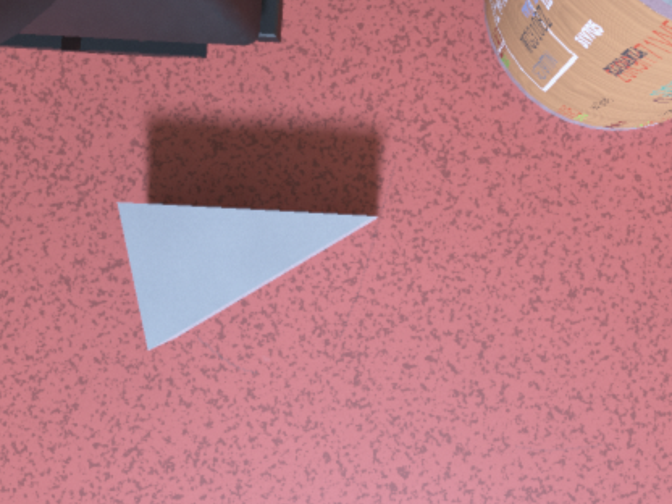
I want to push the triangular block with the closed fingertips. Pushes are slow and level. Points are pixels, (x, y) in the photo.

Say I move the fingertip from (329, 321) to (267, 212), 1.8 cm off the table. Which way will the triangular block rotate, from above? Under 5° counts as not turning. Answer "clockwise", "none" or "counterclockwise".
counterclockwise
